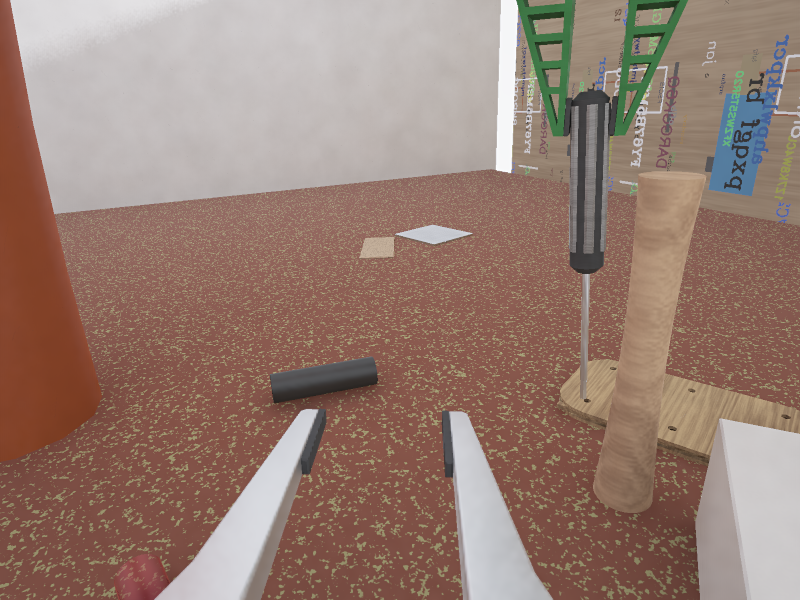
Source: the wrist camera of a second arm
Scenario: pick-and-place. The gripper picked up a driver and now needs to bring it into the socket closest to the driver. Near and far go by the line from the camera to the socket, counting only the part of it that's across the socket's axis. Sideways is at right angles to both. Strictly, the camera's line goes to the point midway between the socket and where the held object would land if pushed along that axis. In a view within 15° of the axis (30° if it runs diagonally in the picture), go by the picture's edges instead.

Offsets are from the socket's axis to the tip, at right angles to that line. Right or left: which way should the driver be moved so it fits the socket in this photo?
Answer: right

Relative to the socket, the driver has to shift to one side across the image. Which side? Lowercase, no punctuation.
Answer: right

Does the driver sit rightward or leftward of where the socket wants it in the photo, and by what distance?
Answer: Leftward, 2 mm

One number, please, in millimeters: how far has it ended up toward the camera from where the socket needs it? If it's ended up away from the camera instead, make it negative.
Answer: +2 mm

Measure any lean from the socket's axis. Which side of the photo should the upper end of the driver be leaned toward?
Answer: The right.

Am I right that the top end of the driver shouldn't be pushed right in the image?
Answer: No

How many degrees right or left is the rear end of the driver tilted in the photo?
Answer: 4° left.
